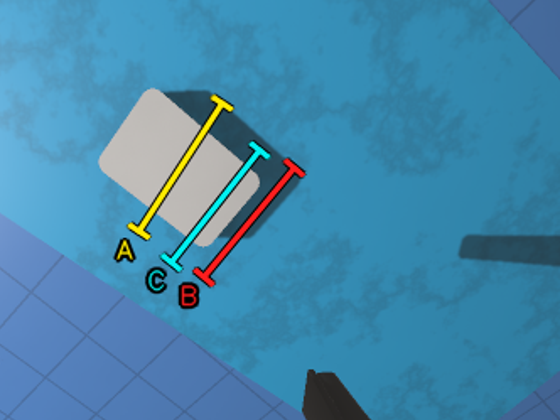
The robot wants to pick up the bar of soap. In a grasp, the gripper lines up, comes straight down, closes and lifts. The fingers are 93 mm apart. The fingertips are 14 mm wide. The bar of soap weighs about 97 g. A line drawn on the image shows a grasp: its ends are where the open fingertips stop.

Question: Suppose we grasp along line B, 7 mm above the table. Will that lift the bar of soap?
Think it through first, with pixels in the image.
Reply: Open fingertips: (203, 277) and (294, 168)
Way in: clear.
Between the pads: nothing. They close 8 mm to the side of it.
Answer: No
